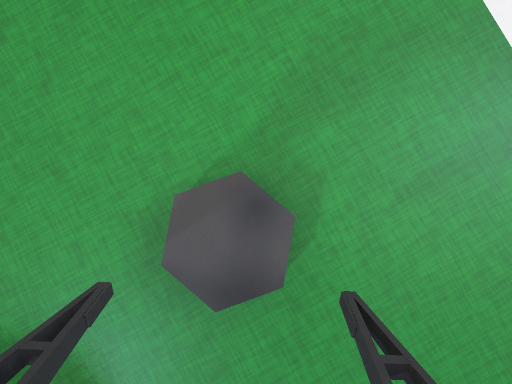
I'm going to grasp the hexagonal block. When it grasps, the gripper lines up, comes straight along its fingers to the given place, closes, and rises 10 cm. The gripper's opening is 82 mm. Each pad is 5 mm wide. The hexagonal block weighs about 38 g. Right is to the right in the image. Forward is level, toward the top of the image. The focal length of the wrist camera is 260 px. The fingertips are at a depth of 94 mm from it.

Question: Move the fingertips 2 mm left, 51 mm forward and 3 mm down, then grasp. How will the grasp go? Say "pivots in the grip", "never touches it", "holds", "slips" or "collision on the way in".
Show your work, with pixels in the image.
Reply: Open fingertips: (115, 150) and (330, 158)
Their height above the table: 31 mm
Way in: clear.
Between the pads: nothing. They close 30 mm to the side of it.
Answer: never touches it
